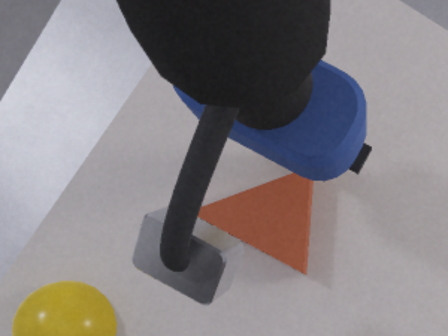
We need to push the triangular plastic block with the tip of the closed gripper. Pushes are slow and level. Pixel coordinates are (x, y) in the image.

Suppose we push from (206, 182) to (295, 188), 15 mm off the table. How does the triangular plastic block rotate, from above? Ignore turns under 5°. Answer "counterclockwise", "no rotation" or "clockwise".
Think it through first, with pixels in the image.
In the image, it goes mostly right.
The center of mass is at (270, 219).
The push's line passes above the center of mass.
Pushing right, above the center of mass, turns it clockwise.
Answer: clockwise
